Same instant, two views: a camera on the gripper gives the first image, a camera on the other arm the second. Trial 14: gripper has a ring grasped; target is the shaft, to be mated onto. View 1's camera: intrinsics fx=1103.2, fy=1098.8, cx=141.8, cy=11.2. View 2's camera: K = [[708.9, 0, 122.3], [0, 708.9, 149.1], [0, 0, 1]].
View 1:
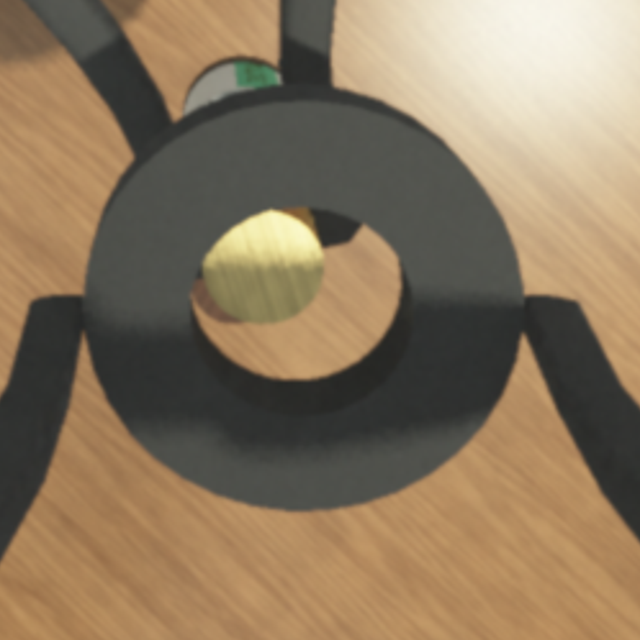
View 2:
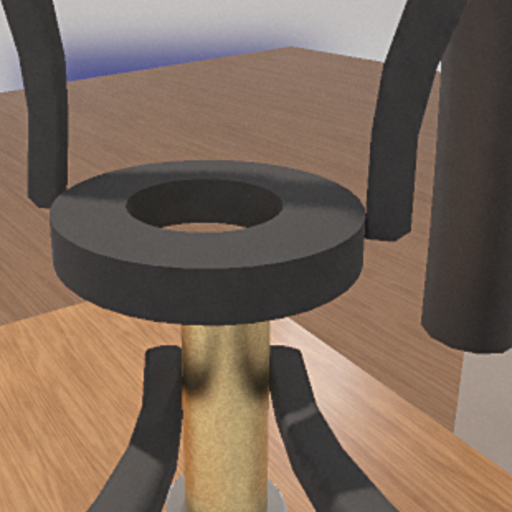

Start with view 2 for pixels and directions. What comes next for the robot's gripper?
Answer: It's lined up and straight, so slide it straight on.
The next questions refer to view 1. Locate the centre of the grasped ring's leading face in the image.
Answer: (294,282)
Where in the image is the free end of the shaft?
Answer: (263,268)
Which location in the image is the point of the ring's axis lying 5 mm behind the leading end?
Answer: (298,298)
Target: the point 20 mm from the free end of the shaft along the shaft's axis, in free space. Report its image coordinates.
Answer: (272,335)
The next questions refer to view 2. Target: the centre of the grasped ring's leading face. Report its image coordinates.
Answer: (203,250)
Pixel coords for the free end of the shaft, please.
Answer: (224,260)
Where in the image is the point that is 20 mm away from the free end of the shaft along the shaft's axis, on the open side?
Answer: (224,154)
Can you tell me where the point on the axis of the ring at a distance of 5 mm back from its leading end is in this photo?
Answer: (203,225)
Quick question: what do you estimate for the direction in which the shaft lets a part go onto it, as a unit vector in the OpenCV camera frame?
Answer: [0.04, 0.96, 0.27]
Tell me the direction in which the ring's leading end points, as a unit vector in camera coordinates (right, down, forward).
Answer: [0.04, 0.96, 0.26]
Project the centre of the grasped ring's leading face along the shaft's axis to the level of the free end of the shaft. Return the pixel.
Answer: (204,254)
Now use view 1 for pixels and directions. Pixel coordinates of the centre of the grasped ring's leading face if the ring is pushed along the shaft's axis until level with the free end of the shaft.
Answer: (294,280)
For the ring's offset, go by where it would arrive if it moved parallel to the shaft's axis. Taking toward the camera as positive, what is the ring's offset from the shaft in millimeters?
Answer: -2.4 mm
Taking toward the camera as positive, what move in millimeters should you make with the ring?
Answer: 2.4 mm
